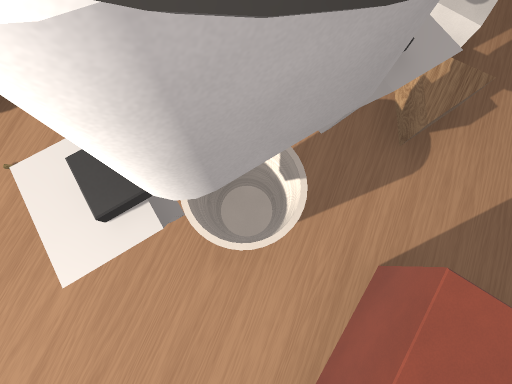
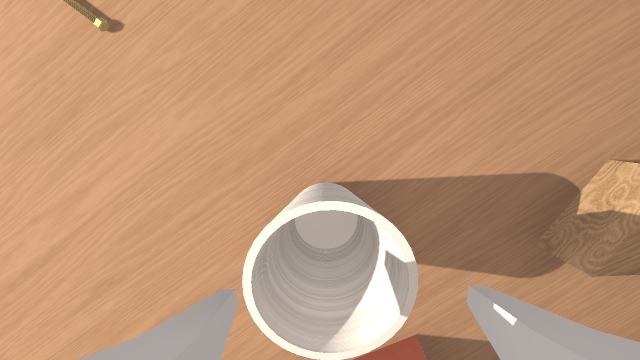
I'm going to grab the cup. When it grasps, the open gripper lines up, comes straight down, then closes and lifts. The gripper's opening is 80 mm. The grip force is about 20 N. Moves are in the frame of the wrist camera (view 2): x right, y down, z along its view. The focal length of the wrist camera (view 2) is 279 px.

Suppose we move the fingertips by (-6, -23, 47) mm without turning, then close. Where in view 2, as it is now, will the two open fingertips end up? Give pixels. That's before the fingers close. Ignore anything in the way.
(252, 214) and (407, 212)

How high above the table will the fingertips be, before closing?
40 mm

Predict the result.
It's held firmly, and lifts cleanly.

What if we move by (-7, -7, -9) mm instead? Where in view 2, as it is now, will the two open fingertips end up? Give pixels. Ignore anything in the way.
(204, 287) and (459, 283)

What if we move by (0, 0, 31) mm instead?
(257, 268) and (431, 266)

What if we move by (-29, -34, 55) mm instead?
(212, 192) and (359, 190)
